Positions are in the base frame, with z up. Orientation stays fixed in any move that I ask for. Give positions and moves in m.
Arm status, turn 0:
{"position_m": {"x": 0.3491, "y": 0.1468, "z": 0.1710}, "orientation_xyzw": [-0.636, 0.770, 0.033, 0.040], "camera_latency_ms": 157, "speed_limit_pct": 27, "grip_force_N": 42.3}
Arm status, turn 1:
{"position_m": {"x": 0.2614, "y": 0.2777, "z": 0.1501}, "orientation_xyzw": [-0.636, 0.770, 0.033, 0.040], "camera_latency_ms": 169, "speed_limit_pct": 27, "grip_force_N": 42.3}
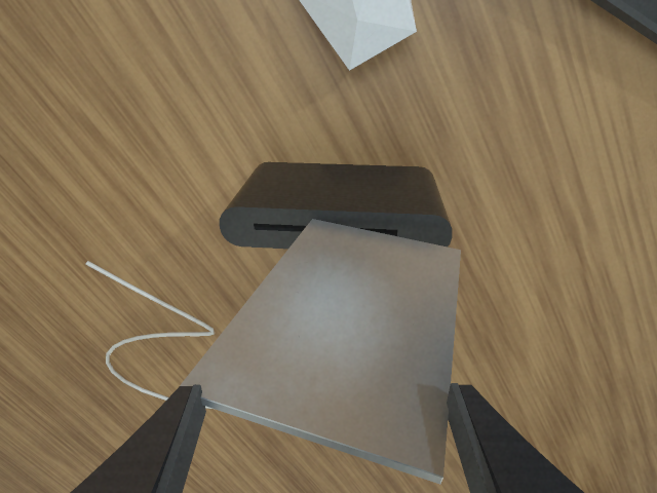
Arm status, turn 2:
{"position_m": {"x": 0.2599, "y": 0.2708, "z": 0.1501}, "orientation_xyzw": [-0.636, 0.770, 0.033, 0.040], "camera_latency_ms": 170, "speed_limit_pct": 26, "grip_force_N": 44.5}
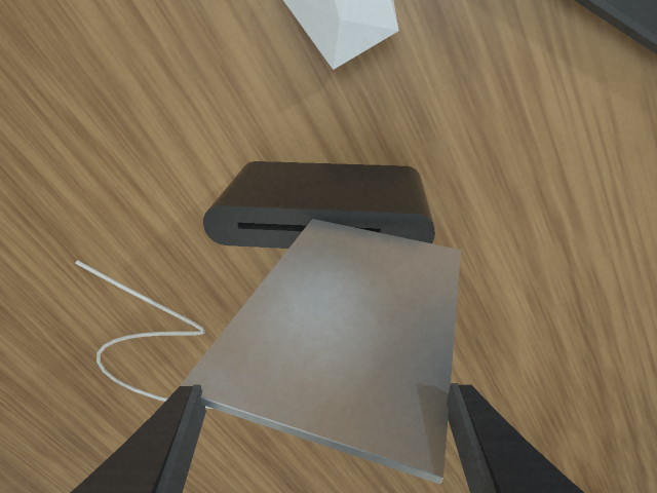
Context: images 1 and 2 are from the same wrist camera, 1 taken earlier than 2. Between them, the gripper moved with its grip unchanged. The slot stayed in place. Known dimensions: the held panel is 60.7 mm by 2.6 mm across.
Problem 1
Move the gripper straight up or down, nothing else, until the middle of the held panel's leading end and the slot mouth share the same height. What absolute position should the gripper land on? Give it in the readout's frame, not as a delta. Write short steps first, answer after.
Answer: Now at {"x": 0.2599, "y": 0.2708, "z": 0.1501}
Move by {"x": 0.0000, "y": 0.0000, "z": -0.0063}
x: 0.2599 + 0.0000 = 0.2599
y: 0.2708 + 0.0000 = 0.2708
z: 0.1501 - 0.0063 = 0.1438
Final answer: {"x": 0.2599, "y": 0.2708, "z": 0.1438}
